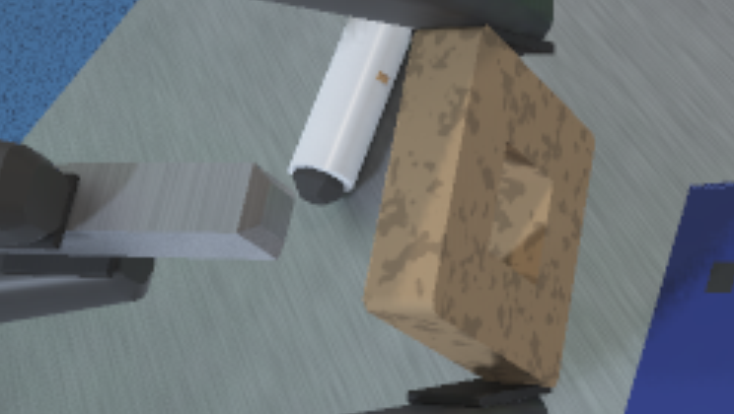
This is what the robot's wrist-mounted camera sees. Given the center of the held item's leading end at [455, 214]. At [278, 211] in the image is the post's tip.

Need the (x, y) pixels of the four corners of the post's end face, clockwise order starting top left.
[270, 181], [295, 199], [285, 241], [260, 224]

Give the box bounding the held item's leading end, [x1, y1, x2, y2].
[358, 23, 534, 386]

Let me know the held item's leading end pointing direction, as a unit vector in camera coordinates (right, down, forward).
[-0.90, -0.02, 0.43]

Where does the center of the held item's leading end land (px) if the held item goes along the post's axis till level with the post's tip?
[303, 212]

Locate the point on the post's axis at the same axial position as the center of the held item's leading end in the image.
[432, 213]

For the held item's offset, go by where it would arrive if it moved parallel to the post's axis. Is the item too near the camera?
No

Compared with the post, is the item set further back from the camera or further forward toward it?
Further back

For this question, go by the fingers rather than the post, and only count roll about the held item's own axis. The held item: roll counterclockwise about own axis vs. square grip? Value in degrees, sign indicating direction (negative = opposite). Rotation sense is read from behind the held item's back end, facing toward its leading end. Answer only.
-20

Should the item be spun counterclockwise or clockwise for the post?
Clockwise

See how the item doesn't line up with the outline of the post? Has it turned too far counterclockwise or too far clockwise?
counterclockwise

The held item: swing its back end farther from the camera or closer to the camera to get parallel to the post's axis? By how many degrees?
0 degrees

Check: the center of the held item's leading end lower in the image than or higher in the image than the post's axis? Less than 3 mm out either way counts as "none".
none

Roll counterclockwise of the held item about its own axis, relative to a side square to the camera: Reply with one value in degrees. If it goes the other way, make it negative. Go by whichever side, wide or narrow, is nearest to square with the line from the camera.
-20
